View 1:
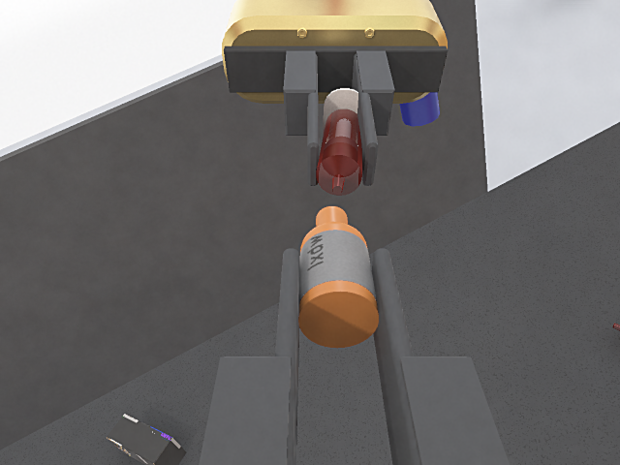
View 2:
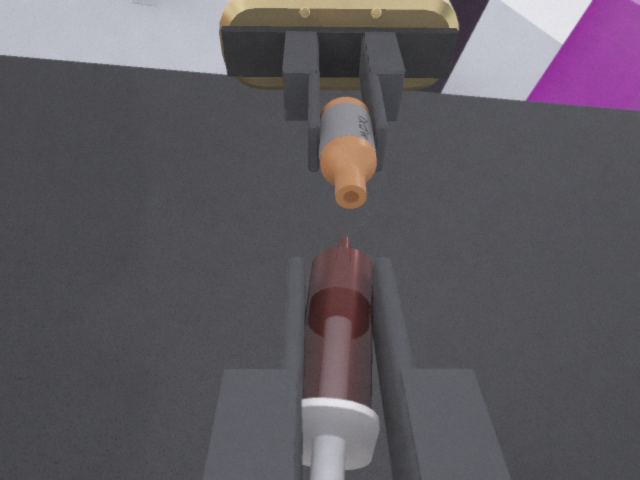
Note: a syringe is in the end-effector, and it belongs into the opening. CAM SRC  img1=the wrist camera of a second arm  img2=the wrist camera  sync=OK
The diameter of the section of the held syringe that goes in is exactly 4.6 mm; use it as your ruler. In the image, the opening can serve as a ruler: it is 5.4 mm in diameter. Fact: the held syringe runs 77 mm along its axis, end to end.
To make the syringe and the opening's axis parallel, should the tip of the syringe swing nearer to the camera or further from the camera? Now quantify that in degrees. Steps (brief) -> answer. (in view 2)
If it were straight, the syringe would be seen about 47° from end-on
It's seen about 46° from end-on
Its back end leans 47 - 46 = 1° nearer to the camera, so its tip points further from the camera
Answer: Nearer, 1°
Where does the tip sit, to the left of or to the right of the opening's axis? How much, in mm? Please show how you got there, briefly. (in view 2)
Tip at [344, 240], opening at [351, 197]
Gap along the axis ≈ 20.1 mm
Pushed straight in, it lands at [342, 197]
Its miss has a component of 9.0 px to the left
Scale that way ≈ 2.95 px/mm
Offset = 9.0 / 2.95 = 3.1 mm
Answer: Left, 3.1 mm
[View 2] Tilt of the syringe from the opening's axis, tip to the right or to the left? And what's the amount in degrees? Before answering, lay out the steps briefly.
Tip at [344, 240]
50 mm back along its center line: [333, 392]
If it were straight, that would be at [354, 393]
The difference has a component of 20.5 px to the left
At about 4.19 px/mm, that's 20.5 / 4.19 = 4.9 mm
Its back end leans asin(4.9 / 50) = 6° that way, so its tip points to the right
Answer: Right, 6°
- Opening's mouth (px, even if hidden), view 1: [331, 219]
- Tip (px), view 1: [337, 190]
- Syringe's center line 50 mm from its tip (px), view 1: [343, 135]
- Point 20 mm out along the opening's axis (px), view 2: [354, 240]
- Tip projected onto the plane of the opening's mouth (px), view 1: [340, 219]
